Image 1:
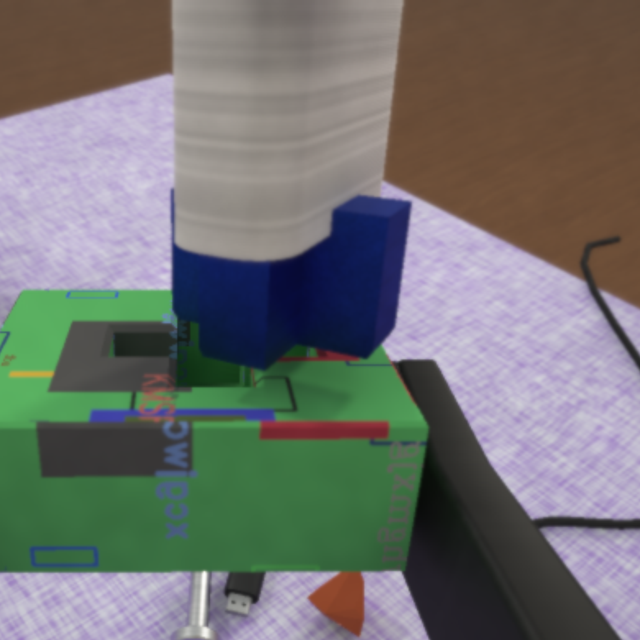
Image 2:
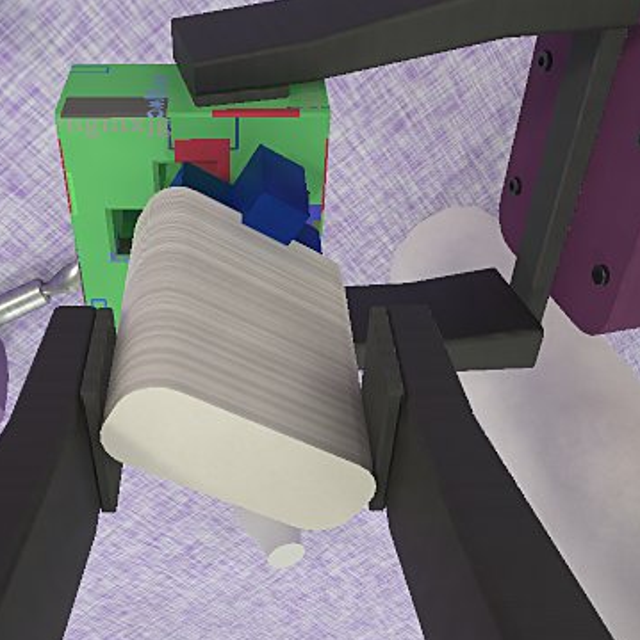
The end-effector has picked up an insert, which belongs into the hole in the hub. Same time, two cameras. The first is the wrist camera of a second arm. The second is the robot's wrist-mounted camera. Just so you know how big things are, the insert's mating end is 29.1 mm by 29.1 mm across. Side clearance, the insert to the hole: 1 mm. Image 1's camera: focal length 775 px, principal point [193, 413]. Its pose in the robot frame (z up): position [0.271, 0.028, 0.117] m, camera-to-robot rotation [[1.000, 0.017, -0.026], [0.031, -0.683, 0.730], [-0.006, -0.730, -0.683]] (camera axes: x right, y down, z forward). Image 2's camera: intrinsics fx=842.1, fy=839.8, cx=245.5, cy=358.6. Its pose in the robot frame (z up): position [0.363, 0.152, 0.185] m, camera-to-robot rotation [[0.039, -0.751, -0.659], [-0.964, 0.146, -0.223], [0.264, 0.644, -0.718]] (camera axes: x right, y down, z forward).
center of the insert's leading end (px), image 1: [280, 327]
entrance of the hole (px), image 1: [212, 339]
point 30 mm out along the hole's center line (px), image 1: [215, 131]
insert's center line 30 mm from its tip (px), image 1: [293, 91]
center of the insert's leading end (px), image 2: [241, 212]
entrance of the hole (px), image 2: [190, 235]
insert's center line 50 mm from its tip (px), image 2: [242, 396]
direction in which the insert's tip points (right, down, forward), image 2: [-0.01, -0.66, 0.75]
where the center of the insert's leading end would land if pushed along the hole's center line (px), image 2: [241, 196]
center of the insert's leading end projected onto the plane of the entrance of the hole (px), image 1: [277, 367]

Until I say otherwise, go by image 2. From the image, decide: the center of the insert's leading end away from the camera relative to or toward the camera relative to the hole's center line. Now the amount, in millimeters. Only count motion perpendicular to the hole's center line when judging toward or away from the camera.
toward, 9 mm

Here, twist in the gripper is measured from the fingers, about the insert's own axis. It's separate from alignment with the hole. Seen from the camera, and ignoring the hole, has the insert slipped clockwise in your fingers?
Yes

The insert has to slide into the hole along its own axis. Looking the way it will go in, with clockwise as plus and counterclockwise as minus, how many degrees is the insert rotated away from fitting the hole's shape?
+31°

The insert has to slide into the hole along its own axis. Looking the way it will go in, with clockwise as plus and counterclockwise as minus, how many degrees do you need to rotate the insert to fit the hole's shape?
-31°

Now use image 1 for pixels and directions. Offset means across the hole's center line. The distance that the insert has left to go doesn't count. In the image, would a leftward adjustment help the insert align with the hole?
Yes

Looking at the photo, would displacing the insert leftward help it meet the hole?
Yes
